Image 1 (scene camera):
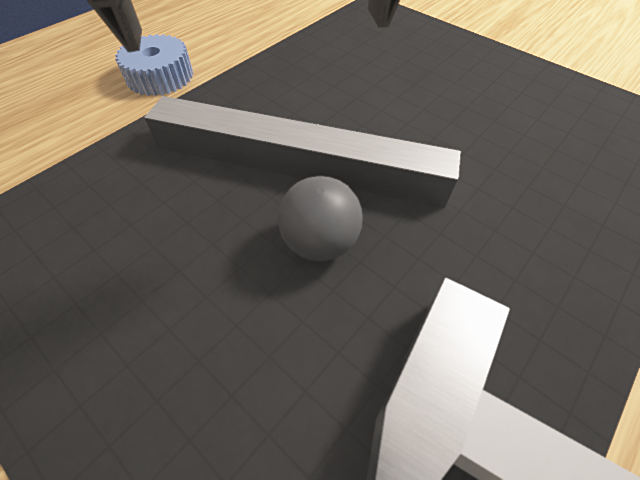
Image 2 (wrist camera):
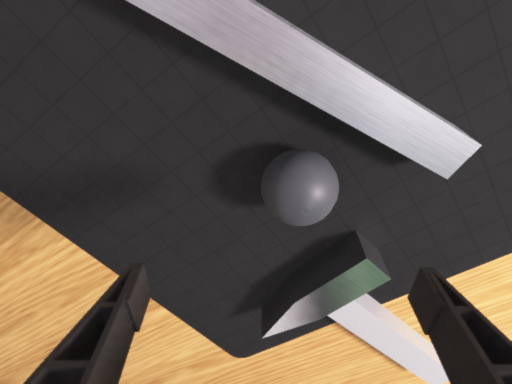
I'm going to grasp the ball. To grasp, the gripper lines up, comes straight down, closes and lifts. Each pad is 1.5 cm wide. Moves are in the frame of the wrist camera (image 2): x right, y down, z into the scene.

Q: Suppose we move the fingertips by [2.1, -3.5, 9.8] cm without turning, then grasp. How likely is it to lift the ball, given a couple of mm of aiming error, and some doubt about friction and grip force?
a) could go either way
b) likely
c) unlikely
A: b

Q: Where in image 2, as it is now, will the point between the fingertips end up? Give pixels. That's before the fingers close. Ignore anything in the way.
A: [302, 182]

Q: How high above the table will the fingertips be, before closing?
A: 1.5 cm
